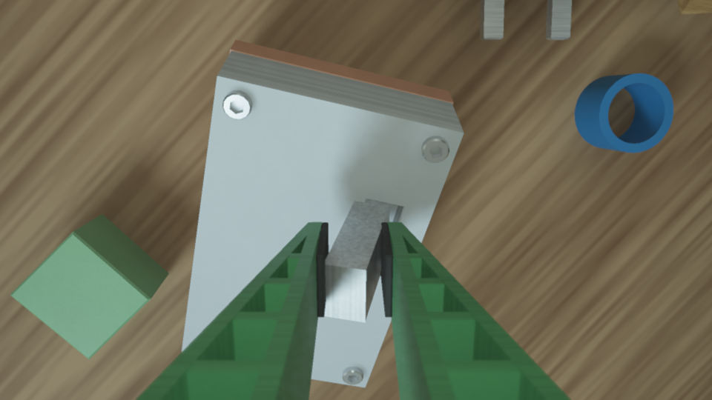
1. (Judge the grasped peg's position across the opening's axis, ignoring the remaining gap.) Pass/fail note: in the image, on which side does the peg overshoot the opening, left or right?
Left

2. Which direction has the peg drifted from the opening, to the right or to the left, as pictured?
It has drifted to the left.

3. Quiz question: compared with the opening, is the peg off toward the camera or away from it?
Toward it

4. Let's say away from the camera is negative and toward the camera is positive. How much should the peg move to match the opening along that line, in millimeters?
-2.9 mm

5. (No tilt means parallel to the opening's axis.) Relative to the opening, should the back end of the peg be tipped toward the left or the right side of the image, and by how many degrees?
Toward the right side, 13 degrees

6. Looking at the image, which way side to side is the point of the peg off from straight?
Right

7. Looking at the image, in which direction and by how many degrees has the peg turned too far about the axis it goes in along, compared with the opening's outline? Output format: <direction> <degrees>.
counterclockwise 14

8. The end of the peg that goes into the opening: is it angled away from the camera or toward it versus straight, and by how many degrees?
Away from the camera, 5°

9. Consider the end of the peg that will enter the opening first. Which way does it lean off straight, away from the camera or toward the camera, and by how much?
Away from the camera, 5°

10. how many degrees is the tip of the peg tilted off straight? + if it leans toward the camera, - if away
-5°
